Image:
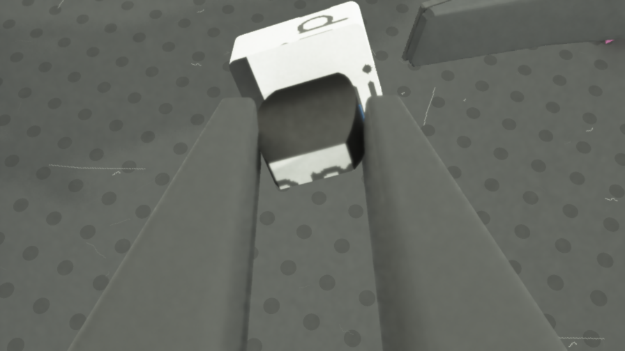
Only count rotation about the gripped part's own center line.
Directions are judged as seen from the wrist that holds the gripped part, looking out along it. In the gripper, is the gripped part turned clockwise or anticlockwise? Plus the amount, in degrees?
Anticlockwise, 17°
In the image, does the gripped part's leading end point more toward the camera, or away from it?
Away
